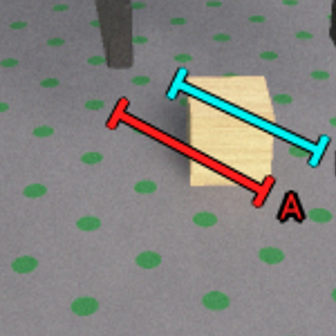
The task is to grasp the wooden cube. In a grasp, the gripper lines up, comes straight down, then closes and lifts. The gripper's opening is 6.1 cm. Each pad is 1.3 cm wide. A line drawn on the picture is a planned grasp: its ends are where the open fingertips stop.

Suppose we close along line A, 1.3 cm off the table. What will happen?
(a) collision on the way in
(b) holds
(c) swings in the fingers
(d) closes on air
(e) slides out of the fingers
e
